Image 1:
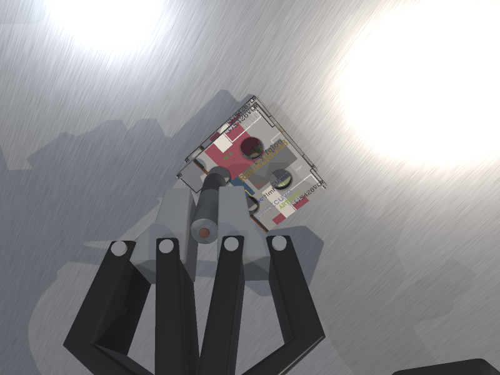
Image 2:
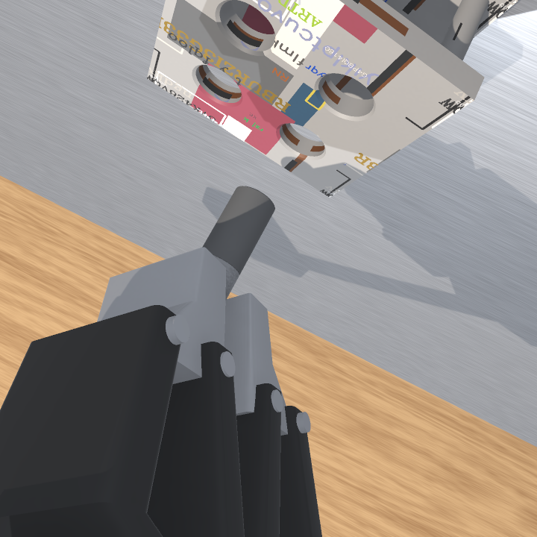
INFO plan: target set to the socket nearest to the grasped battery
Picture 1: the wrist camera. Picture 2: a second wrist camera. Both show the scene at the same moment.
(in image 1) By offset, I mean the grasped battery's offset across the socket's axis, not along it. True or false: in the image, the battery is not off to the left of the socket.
False

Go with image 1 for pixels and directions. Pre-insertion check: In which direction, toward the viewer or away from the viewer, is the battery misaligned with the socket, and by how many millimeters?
Toward the viewer, 4 mm

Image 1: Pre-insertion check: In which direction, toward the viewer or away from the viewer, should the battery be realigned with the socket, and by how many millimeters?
Away from the viewer, 4 mm

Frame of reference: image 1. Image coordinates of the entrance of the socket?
(218, 177)

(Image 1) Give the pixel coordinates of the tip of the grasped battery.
(214, 182)

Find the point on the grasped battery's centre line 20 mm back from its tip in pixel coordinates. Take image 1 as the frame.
(210, 201)

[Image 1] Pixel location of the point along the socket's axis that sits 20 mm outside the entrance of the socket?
(215, 193)

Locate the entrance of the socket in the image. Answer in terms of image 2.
(300, 142)

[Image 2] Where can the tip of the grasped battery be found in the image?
(256, 198)

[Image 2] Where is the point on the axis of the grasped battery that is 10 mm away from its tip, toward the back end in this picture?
(236, 233)

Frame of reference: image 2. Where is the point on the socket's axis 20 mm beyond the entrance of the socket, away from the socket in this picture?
(263, 209)

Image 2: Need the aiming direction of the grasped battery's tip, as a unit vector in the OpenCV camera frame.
[0.45, -0.84, 0.30]

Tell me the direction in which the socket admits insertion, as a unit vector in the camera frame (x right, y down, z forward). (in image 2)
[0.44, -0.85, 0.29]

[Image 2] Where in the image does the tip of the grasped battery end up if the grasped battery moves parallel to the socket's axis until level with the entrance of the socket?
(287, 141)

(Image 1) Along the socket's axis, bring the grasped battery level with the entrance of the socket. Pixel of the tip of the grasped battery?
(217, 170)

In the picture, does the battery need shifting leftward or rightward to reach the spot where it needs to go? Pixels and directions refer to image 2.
It needs shifting rightward.

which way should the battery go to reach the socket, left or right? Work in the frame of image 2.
right

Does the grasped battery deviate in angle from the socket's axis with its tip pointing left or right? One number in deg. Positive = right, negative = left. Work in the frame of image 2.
0
